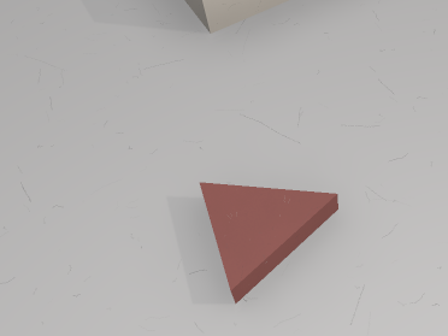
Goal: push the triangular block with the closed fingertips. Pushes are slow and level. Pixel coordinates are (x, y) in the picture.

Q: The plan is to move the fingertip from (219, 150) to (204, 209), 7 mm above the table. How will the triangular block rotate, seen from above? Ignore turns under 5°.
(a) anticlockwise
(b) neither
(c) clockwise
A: a

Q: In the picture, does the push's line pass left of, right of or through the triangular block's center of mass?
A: Left of it

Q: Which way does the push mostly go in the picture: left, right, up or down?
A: down
